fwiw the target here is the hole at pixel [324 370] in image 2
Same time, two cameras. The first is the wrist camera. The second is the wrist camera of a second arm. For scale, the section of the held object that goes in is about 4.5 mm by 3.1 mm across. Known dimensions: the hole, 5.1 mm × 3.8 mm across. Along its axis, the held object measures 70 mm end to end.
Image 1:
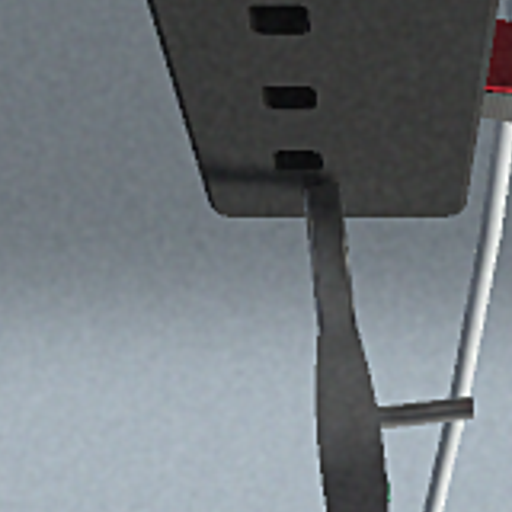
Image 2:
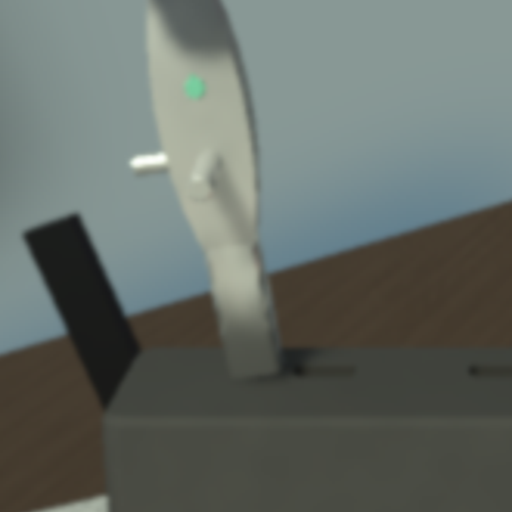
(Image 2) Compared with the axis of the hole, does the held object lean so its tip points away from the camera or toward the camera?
Away
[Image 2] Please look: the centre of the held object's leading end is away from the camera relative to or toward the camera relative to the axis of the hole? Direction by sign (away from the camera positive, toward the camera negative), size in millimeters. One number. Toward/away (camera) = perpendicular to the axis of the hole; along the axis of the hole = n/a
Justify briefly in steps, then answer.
Image 2: tip at (256, 369), hole at (324, 370)
Image 1: tip at (321, 188), hole at (296, 161)
Let g be the gap along the axis, d the offset away from image 2's camera, and s the offset to the right in image 2
s ≈ -5.7 mm
In image 2 it looks 0.2 mm out along the axis: 0.96 g + 0.27 d = 0.2
In image 1 it looks 2.0 mm across the axis (right is positive): -0.99 d - 0.13 s = 2.0
Solving: g = 0.6 mm, d = -1.3 mm
So: -1.3
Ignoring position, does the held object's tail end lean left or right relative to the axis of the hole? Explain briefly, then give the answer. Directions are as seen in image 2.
Tip at (256, 369)
20 mm back along its center line: (210, 139)
If it were straight, that would be at (248, 131)
The difference has a component of 37.6 px left
At about 12.53 px/mm, that's 37.6 / 12.53 = 3.0 mm
Its tail end leans asin(3.0 / 20) = 9° that way, so its tip points right
So: Left
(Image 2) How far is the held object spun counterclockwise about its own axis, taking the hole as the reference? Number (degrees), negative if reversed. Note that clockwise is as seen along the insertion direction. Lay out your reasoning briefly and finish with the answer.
Across its tip, its midline runs from (230, 373) to (283, 366)
Matched to the hole, that would run from (230, 373) to (283, 366)
So it's rolled about 0°
So: 0
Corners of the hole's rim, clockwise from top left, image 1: (271, 151), (320, 151), (321, 170), (274, 170)
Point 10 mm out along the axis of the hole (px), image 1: (296, 286)
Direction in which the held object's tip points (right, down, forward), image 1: [-0.11, -0.99, -0.07]
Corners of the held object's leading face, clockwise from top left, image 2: (232, 366), (284, 359), (281, 373), (229, 380)
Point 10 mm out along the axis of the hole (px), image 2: (321, 255)
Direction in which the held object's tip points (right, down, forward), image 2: [0.14, 0.89, 0.43]
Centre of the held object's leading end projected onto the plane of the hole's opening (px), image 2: (257, 376)
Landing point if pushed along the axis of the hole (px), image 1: (321, 181)
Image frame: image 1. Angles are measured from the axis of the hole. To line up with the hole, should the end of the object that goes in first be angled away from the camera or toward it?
away
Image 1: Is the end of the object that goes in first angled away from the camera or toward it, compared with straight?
toward
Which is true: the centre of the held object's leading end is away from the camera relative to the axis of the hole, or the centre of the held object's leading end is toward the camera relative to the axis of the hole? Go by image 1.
Away
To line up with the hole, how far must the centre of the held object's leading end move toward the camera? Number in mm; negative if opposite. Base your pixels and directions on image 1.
5.5
